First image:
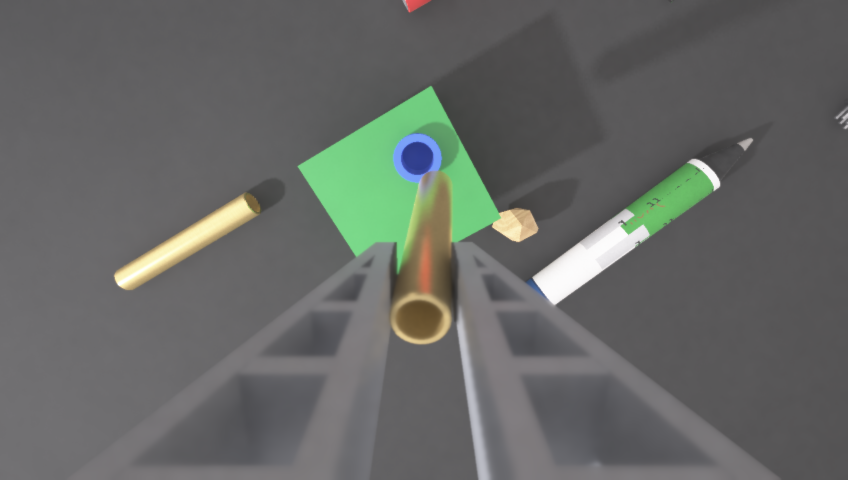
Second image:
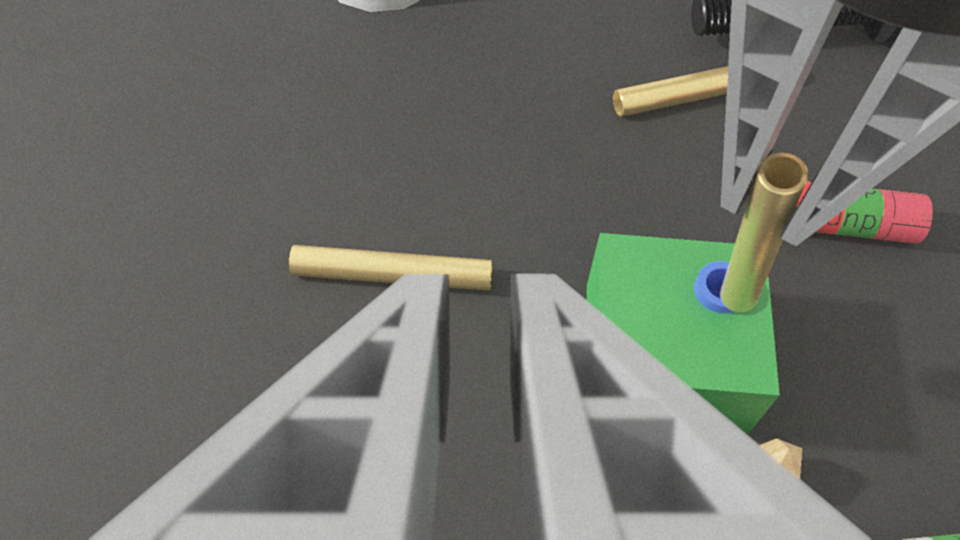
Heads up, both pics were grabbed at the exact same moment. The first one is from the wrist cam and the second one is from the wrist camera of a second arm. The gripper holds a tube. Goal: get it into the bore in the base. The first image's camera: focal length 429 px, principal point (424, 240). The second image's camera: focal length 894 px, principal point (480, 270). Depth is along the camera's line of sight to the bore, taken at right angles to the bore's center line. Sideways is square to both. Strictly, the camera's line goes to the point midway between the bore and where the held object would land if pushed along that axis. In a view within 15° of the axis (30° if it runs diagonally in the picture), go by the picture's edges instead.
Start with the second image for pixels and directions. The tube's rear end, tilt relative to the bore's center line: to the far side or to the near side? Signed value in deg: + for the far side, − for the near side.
-9.1

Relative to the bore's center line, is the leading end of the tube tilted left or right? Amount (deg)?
Right, 4.0 degrees

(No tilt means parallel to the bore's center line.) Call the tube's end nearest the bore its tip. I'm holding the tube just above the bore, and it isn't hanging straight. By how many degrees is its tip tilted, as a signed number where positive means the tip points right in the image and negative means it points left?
4.0°

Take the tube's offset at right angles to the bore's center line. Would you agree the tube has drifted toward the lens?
Yes

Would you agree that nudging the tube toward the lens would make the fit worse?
Yes

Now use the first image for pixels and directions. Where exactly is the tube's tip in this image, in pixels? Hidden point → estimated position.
(435, 186)

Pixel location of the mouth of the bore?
(417, 158)

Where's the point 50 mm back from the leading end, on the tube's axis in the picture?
(428, 247)

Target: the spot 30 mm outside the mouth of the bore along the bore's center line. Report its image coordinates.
(416, 168)

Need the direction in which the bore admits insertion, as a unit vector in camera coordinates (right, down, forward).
[0.00, -0.29, 0.96]

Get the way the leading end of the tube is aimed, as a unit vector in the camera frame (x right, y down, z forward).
[0.06, -0.44, 0.90]

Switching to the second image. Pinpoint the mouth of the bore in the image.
(723, 283)

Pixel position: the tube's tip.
(739, 295)

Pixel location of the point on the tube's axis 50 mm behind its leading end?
(763, 228)

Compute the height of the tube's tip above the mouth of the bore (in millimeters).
12 mm

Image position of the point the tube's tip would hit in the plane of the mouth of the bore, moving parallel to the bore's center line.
(729, 311)

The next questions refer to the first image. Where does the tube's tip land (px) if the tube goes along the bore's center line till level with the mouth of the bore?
(434, 181)
